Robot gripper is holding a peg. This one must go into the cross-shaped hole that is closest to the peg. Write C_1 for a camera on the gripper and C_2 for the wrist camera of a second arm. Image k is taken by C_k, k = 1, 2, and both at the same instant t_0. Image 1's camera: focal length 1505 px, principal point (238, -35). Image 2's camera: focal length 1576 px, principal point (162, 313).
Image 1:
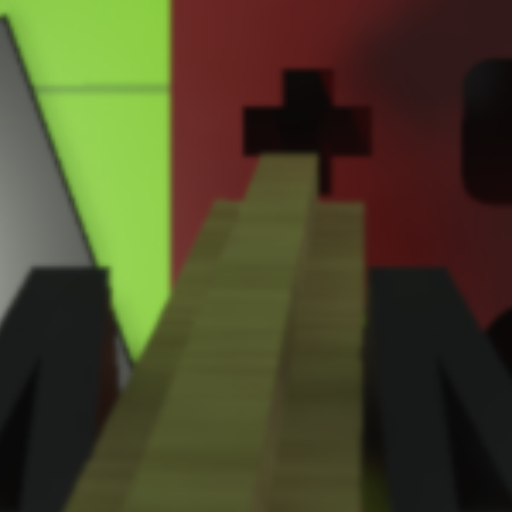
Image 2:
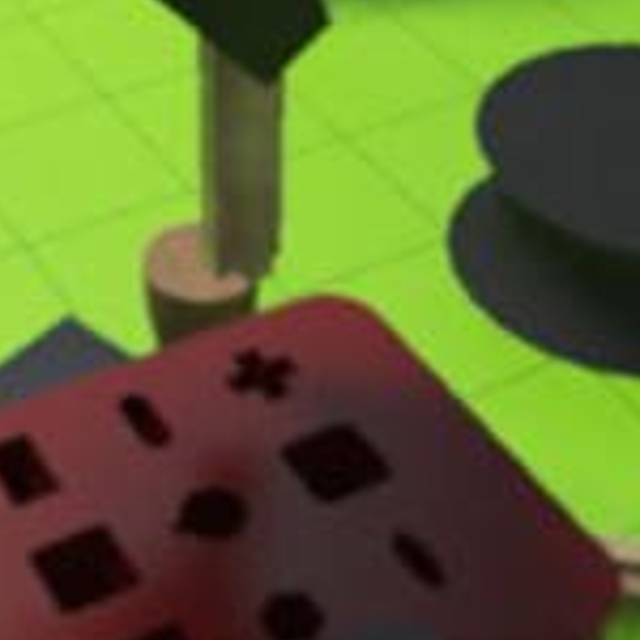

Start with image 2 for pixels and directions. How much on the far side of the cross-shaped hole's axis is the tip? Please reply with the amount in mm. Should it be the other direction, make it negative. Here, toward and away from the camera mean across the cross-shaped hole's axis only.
0
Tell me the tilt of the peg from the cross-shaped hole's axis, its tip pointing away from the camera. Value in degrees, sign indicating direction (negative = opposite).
-4
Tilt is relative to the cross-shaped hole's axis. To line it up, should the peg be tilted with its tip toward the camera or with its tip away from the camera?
Tilt it 4° with its tip away from the camera.
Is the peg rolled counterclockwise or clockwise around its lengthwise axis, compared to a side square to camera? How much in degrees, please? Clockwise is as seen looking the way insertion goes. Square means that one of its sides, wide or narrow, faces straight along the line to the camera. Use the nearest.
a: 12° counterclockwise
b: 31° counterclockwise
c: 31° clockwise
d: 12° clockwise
b
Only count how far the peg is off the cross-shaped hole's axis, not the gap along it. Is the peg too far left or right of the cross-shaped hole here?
left
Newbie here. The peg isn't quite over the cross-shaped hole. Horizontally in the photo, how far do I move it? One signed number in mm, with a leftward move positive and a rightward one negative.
-5 mm
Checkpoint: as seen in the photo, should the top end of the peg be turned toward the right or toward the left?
right
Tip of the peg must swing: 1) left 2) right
1
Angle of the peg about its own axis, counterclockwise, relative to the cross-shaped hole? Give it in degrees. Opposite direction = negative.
0
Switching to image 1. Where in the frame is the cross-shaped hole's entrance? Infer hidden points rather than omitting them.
(307, 132)
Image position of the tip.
(289, 227)
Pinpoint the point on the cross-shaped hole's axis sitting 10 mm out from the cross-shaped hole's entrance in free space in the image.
(312, 148)
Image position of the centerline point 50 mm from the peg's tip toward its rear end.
(242, 431)
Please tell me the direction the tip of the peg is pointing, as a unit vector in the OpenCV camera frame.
[0.09, -0.05, 0.99]
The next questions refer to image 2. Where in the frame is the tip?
(241, 263)
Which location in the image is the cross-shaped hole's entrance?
(262, 374)
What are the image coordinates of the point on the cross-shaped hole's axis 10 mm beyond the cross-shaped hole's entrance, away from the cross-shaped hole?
(265, 335)
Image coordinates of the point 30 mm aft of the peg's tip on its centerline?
(241, 113)
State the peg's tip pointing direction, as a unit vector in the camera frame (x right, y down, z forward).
[0.03, 0.78, 0.62]
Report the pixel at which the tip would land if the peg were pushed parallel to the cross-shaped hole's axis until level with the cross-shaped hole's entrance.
(235, 372)
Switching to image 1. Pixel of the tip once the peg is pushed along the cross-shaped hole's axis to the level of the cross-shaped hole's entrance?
(281, 169)
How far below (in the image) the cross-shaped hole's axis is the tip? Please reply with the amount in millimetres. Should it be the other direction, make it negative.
4
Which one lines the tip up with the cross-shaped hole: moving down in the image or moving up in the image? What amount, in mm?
up, 4 mm
